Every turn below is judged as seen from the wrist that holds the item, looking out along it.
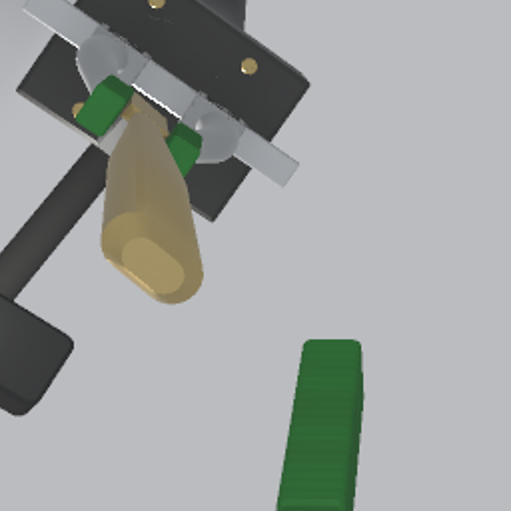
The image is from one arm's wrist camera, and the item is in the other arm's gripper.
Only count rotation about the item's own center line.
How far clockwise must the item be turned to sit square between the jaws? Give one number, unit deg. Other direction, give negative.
8

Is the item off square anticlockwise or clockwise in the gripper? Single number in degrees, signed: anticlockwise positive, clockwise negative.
8
